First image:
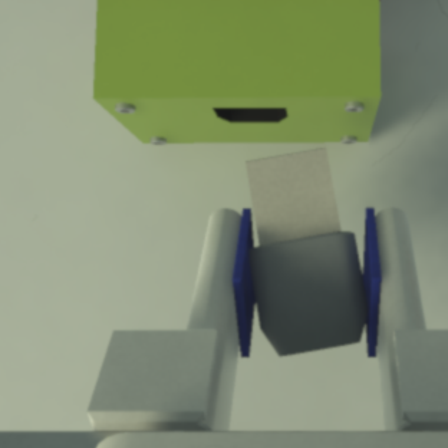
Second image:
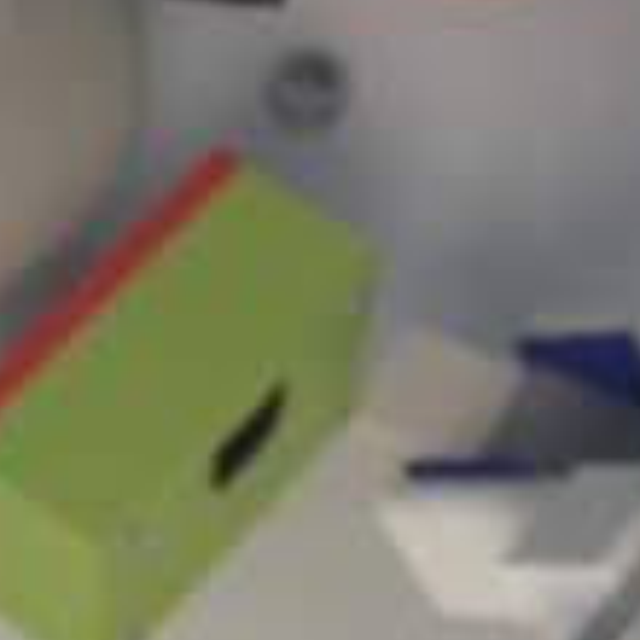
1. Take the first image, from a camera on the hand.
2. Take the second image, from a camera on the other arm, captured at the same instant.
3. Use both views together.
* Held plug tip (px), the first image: [287, 160]
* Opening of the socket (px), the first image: [252, 115]
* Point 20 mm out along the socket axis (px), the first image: [251, 199]
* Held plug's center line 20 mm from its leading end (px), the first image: [303, 253]
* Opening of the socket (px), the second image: [247, 440]
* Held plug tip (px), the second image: [375, 393]
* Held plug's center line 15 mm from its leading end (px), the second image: [475, 438]
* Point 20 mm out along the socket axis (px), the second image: [361, 517]
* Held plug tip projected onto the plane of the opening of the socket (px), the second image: [292, 339]
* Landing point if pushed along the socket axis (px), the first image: [287, 96]
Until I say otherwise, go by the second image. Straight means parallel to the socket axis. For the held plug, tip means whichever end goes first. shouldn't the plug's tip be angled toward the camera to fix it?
no
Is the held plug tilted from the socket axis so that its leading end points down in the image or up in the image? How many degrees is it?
9° down
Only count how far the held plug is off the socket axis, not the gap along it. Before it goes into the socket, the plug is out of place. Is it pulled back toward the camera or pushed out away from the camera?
Pulled back
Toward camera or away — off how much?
8 mm toward the camera.
